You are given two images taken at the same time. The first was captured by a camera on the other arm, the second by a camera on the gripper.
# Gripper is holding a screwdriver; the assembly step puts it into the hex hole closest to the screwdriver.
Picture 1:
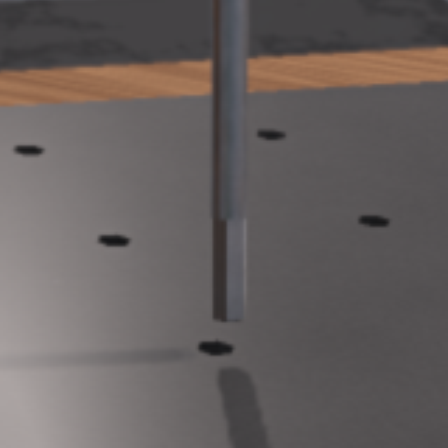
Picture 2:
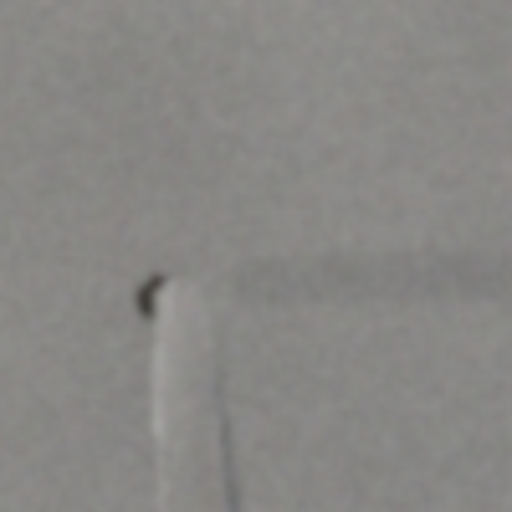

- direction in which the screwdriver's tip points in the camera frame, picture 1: [0.01, 0.98, 0.18]
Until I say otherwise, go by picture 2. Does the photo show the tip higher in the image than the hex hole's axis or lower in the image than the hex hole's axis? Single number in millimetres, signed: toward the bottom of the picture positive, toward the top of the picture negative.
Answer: -1.0
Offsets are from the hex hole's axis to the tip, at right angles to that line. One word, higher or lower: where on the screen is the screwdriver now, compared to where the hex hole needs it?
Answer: higher
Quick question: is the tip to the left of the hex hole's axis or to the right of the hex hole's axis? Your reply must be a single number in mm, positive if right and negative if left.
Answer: 0.6
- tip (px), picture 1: [228, 318]
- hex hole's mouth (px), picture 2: [163, 301]
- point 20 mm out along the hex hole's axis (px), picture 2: [224, 394]
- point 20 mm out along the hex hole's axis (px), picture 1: [229, 153]
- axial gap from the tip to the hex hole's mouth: 3.3 mm
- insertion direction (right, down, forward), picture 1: [-0.05, 0.94, 0.34]
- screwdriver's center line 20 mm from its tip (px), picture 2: [187, 411]
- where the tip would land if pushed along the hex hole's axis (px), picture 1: [226, 350]
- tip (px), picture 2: [180, 299]
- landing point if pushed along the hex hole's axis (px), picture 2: [171, 286]
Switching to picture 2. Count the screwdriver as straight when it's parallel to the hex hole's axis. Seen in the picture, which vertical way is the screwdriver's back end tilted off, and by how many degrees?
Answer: Down, 2°
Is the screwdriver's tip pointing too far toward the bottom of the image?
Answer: No
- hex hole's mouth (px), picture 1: [215, 348]
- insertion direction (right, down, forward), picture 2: [-0.20, -0.26, 0.95]
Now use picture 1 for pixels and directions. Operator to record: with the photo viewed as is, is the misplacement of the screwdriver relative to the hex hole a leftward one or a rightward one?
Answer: Rightward
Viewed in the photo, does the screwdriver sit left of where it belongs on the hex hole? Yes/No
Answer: No
